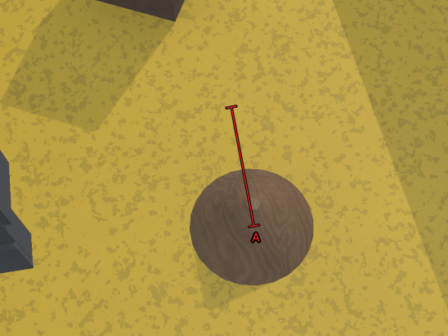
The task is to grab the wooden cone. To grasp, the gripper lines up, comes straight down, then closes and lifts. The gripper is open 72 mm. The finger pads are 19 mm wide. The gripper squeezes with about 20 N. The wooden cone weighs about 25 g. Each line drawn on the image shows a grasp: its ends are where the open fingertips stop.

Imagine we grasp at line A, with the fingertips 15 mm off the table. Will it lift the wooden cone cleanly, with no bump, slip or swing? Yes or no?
No
